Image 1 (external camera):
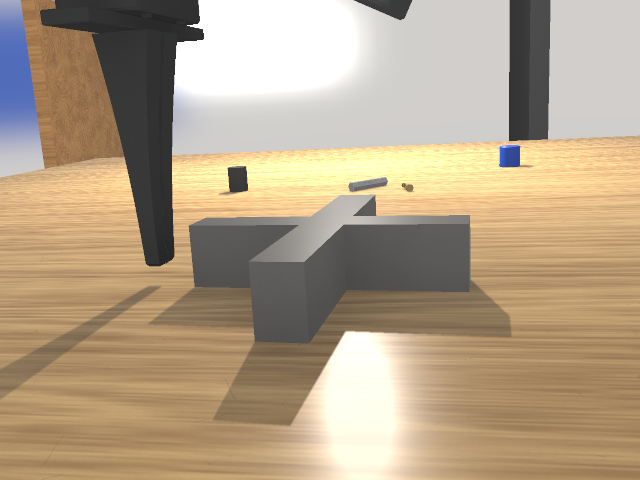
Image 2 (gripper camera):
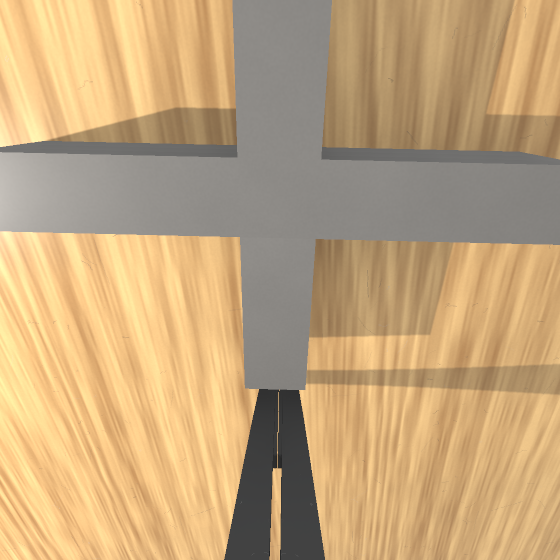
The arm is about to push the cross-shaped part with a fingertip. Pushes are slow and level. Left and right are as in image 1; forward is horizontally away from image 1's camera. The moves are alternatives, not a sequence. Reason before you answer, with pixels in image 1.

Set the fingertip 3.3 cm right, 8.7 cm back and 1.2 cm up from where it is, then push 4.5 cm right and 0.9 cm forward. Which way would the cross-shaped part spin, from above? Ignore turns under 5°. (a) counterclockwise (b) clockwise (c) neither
Center of mass: [328, 252]
Path: [189, 285] to [309, 272]
Looking along the push, its line passes 5.5 cm right of the center of mass.
Pushing on the right turns it counterclockwise.
Answer: a

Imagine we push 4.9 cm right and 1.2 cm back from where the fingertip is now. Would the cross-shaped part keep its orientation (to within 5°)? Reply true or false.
Center of mass: [328, 252]
Path: [160, 262] to [254, 263]
Looking along the push, its line passes 0.1 cm right of the center of mass.
That leaves almost no lever to turn it.
Answer: true

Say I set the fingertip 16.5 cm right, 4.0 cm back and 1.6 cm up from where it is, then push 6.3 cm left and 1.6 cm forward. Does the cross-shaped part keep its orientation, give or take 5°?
Center of mass: [328, 252]
Path: [509, 230] to [362, 231]
The line of the push goes through the center of mass.
That leaves almost no lever to turn it.
Answer: Yes

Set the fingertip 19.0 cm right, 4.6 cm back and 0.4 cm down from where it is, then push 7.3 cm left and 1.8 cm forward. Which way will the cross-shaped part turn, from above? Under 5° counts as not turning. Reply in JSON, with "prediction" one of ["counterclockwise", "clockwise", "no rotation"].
Center of mass: [328, 252]
Path: [568, 273] to [396, 271]
The line of the push goes through the center of mass.
That leaves almost no lever to turn it.
Answer: {"prediction": "no rotation"}

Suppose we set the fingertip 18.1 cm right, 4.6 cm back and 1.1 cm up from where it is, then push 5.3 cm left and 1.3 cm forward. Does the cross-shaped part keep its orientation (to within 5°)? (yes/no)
Center of mass: [328, 252]
Path: [548, 243] to [422, 243]
Looking along the push, its line passes 0.2 cm left of the center of mass.
That leaves almost no lever to turn it.
Answer: yes

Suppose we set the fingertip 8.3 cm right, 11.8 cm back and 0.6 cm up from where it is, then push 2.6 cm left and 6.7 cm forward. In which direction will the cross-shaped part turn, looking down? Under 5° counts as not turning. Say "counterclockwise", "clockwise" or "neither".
Center of mass: [328, 252]
Path: [325, 320] to [262, 272]
Looking along the push, its line passes 3.8 cm left of the center of mass.
Pushing on the left turns it clockwise.
Answer: clockwise

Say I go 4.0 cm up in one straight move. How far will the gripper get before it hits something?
Path of the gripper's tip: [160, 262] to [152, 185]
Height above the table: 1.0 cm to 4.9 cm
Nothing is in the way.
Answer: All the way

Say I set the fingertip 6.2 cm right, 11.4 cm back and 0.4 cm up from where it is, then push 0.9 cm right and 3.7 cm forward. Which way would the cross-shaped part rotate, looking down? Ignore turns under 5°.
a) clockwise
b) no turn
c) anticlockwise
Center of mass: [328, 252]
Path: [262, 323] to [293, 290]
The line of the push goes through the center of mass.
That leaves almost no lever to turn it.
Answer: b
